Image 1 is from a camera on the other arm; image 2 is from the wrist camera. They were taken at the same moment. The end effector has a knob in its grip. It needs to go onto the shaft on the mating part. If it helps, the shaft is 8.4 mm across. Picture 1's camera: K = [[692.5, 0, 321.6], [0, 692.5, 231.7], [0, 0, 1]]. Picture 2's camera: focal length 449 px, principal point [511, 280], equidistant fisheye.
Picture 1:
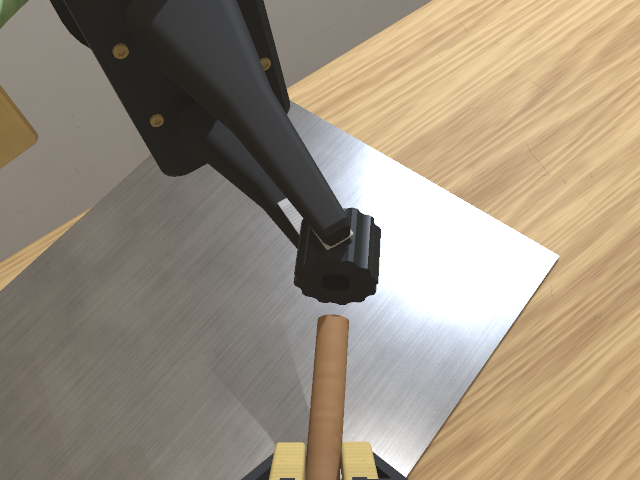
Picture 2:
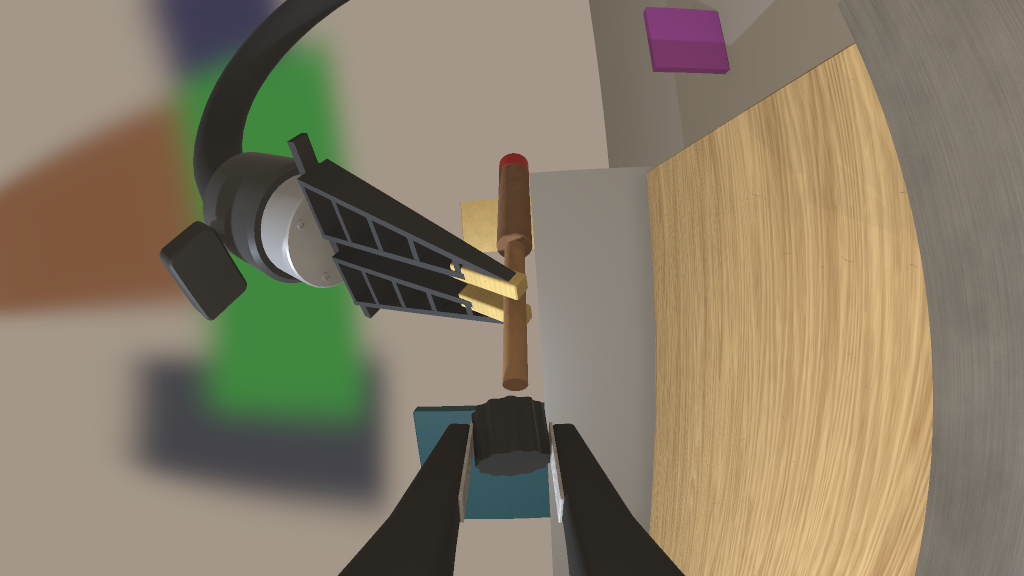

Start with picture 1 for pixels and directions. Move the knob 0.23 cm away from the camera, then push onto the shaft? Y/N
No. Swing the knob's rear end 6° toward the camera, pivoting on its leading end. Then make that move, and guide it straight on.
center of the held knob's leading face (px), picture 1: [335, 283]
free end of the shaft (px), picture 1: [333, 320]
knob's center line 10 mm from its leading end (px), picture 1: [338, 252]
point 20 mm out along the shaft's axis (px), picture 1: [338, 254]
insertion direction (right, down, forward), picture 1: [-0.07, 0.86, -0.51]
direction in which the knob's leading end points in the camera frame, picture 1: [-0.09, 0.80, -0.59]
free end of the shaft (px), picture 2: [515, 384]
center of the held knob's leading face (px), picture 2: [508, 412]
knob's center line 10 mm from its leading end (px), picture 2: [511, 441]
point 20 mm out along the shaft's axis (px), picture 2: [515, 441]
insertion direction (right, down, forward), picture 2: [0.00, -0.73, 0.68]
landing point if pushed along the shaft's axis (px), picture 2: [508, 385]
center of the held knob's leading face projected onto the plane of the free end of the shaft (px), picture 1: [333, 317]
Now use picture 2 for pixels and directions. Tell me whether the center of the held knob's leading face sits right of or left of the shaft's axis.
left
